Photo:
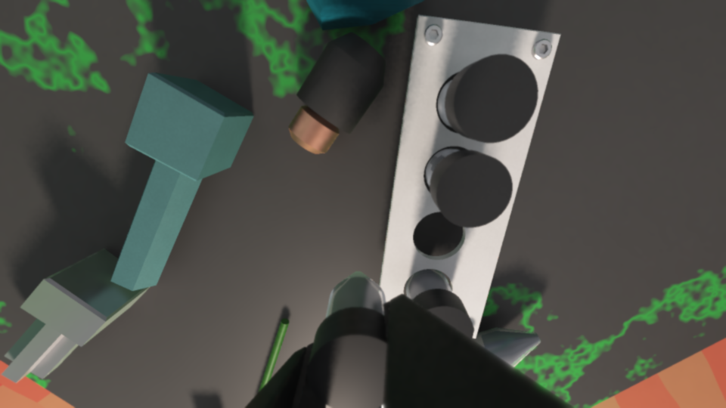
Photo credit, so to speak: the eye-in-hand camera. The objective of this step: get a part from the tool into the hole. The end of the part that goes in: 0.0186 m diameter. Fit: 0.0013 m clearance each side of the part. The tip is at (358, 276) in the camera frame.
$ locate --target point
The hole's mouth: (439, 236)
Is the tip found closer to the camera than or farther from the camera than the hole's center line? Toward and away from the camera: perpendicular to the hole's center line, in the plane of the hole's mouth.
farther
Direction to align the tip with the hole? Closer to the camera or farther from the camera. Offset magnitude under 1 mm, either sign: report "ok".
closer
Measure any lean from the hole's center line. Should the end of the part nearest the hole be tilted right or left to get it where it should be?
right
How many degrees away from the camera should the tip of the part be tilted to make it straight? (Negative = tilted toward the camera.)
-2°
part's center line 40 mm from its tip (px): (356, 357)
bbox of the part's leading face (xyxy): [352, 271, 364, 282]
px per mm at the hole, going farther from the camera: 2.3
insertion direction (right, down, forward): [0.00, -0.31, 0.95]
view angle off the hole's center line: 27 deg
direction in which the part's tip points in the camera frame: [-0.03, -0.28, 0.96]
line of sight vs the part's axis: 29 deg
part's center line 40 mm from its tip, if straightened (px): (351, 362)
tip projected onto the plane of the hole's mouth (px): (359, 262)
